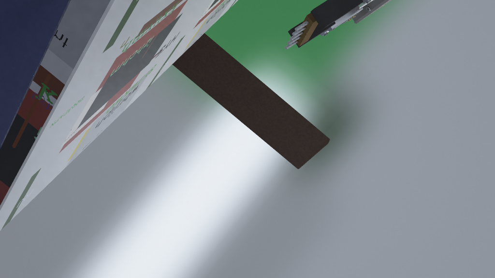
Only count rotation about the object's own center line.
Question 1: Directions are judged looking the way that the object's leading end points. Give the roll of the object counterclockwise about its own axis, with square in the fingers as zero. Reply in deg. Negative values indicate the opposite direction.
-13
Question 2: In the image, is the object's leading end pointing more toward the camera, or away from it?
toward
